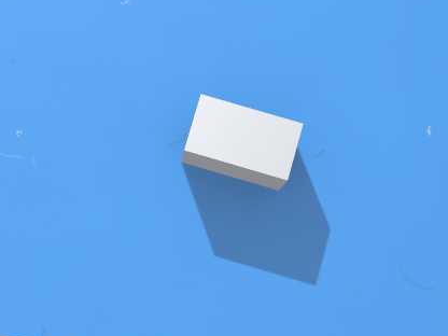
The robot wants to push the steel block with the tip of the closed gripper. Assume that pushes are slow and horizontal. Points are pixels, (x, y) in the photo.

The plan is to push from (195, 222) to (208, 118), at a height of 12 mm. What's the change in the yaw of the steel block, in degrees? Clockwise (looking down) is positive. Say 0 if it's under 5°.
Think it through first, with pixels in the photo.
In the photo, it goes mostly up.
The center of mass is at (240, 143).
The push's line passes left of the center of mass.
Pushing up, left of the center of mass, turns it clockwise.
Answer: 39
